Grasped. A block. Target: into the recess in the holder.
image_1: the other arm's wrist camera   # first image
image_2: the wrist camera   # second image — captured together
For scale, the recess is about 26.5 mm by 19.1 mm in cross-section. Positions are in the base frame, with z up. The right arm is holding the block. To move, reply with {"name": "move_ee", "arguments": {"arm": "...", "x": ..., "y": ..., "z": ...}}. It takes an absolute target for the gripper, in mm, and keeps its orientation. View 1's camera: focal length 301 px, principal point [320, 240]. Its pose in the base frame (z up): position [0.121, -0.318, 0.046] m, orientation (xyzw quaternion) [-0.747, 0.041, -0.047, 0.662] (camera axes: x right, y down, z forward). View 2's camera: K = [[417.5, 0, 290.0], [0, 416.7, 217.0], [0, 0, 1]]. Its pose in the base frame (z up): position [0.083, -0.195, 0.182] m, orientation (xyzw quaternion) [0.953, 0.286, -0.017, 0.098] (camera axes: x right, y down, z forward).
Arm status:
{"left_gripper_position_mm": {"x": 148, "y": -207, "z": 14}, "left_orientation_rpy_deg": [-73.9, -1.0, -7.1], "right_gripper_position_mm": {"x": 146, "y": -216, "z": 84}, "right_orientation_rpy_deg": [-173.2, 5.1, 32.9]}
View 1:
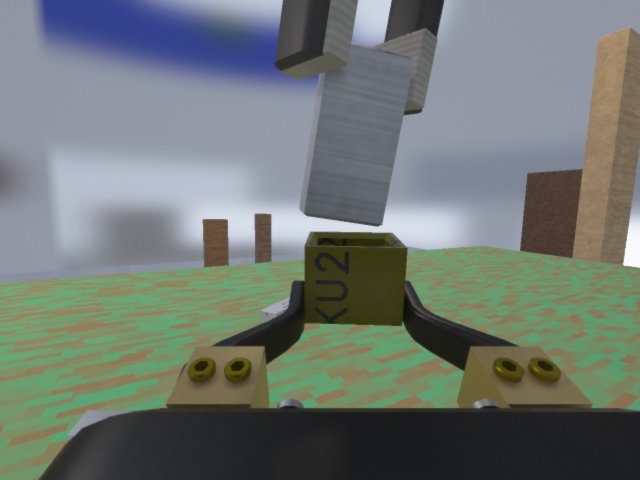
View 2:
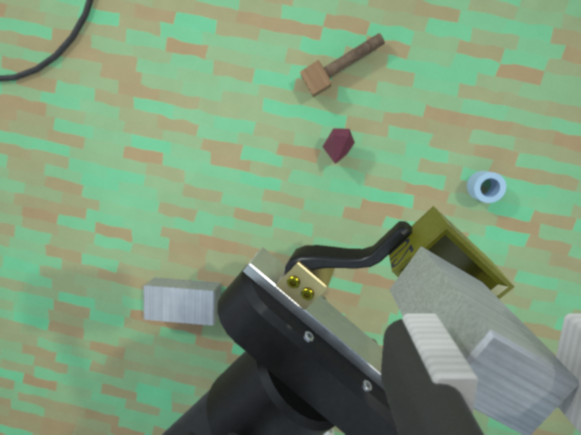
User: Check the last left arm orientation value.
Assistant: [-73.9, -1.0, -7.1]
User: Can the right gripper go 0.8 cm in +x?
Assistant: {"name": "move_ee", "arguments": {"arm": "right", "x": 154, "y": -216, "z": 84}}
